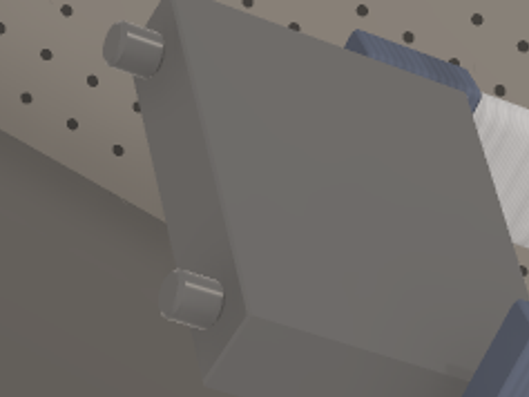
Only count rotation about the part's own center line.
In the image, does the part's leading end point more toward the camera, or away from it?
Toward
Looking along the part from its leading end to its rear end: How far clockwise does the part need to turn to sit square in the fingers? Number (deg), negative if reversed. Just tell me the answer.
-12
